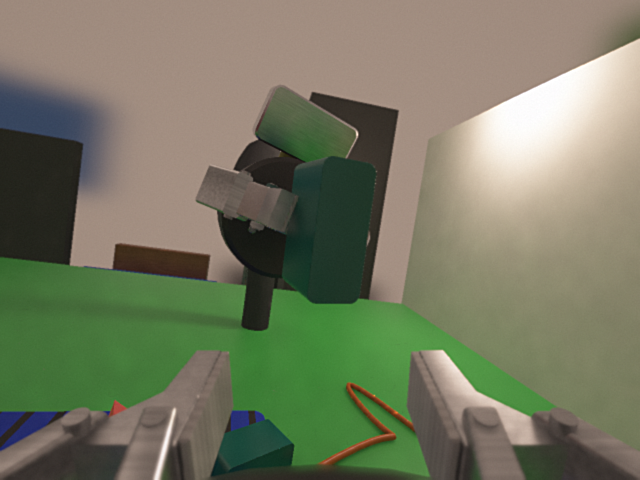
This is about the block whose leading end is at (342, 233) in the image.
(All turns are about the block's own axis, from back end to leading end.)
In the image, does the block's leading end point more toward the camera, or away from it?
toward
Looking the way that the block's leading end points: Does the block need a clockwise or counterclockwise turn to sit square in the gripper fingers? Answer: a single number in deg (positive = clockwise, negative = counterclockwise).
-16.1
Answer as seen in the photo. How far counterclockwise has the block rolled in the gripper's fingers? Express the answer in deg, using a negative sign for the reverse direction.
16.1
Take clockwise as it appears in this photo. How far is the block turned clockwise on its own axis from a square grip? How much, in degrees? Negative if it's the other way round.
-16.1
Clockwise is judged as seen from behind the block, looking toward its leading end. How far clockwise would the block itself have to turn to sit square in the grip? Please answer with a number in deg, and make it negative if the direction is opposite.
-16.1
